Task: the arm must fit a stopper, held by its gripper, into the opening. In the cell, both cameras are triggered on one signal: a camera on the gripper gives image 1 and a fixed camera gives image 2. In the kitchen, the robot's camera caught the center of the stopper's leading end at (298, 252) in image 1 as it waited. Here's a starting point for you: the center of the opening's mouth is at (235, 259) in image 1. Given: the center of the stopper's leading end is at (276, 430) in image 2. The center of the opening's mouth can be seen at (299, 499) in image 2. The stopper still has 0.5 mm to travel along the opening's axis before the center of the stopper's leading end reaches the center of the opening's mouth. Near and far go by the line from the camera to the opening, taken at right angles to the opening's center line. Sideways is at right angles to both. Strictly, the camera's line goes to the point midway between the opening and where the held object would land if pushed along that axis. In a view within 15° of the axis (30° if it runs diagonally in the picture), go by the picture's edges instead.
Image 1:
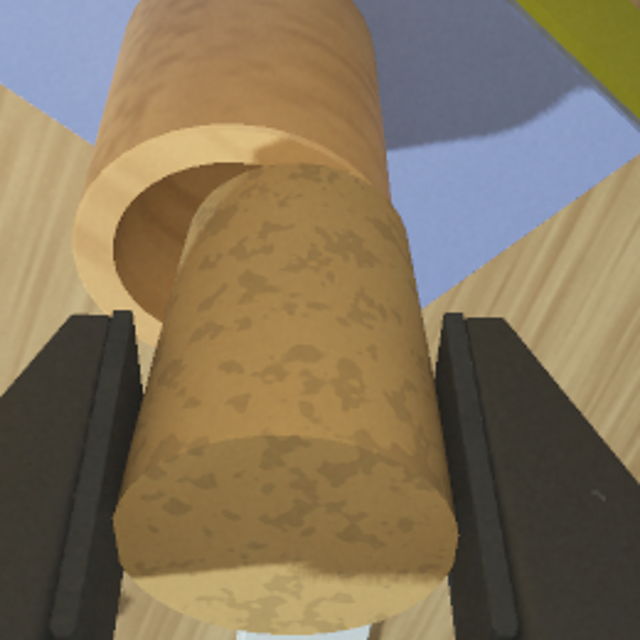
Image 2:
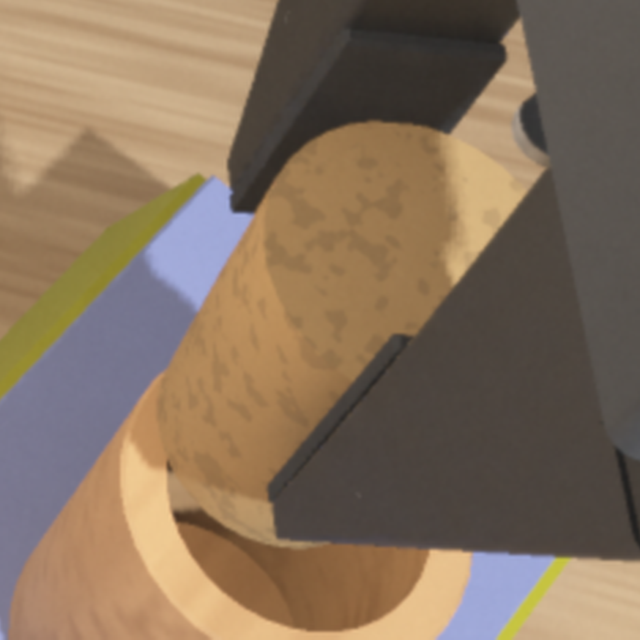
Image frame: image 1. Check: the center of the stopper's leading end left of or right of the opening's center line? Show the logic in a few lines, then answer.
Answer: Leading end at (298, 252), opening at (235, 259)
Gap along the axis ≈ 0.5 mm
Pushed straight in, it lands at (298, 248)
Its miss has a component of 62.5 px right
Scale that way ≈ 9.96 px/mm
Offset = 62.5 / 9.96 = 6.3 mm
Answer: Right

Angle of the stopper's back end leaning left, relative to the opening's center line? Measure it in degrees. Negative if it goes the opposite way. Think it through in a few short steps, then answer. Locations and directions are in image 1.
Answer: Leading end at (298, 252)
30 mm back along its center line: (286, 511)
If it were straight, that would be at (297, 513)
The difference has a component of 11.3 px left
At about 13.04 px/mm, that's 11.3 / 13.04 = 0.9 mm
Its back end leans asin(0.9 / 30) = 2° that way, so its leading end points right
Answer: 2

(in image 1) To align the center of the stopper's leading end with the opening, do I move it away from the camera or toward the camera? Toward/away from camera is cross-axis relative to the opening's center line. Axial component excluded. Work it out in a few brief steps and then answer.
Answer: Image 1: leading end at (298, 252), opening at (235, 259)
Image 2: leading end at (276, 430), opening at (299, 499)
Let g be the gap along the axis, d the offset away from image 1's camera, and s the offset to the right in image 1
s ≈ 6.3 mm
In image 1 it looks -1.1 mm out along the axis: 0.68 g + 0.74 d - 0.03 s = -1.1
In image 2 it looks -5.4 mm across the axis (right is positive): 0.76 d - 0.66 s = -5.4
Solving: g = 0.4 mm, d = -1.6 mm
Answer: Away
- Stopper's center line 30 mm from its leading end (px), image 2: (403, 279)
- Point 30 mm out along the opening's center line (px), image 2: (433, 344)
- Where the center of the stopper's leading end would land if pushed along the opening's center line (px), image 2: (274, 432)
